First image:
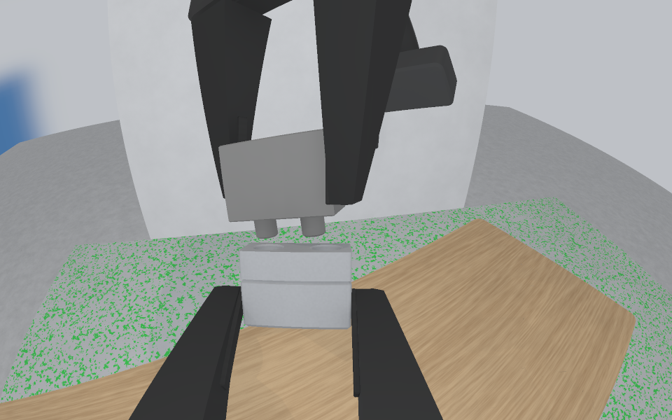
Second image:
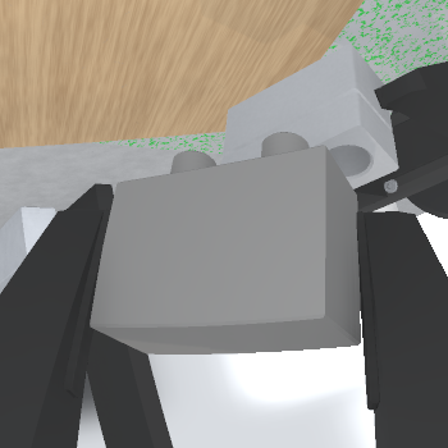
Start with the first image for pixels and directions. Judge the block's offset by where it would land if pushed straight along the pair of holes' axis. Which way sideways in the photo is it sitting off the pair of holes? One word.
left

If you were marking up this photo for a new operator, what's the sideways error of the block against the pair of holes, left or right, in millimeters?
Left, 2 mm

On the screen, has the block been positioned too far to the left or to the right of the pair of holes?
It has been positioned too far to the left.

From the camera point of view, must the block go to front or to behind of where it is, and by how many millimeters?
To front, 15 mm

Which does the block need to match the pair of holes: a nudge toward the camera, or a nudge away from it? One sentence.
It needs a nudge toward the camera.

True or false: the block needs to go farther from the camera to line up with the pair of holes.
False

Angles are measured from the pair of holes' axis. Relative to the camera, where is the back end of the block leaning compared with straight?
Toward the camera

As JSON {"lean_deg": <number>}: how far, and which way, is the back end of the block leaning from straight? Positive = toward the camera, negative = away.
{"lean_deg": 5}

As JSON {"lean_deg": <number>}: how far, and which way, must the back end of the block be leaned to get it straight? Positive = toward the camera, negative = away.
{"lean_deg": -5}

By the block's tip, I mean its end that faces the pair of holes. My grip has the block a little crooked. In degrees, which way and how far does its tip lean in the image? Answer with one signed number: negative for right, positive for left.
-7°

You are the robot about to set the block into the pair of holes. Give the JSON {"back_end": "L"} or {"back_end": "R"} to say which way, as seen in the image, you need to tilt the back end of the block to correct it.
{"back_end": "R"}
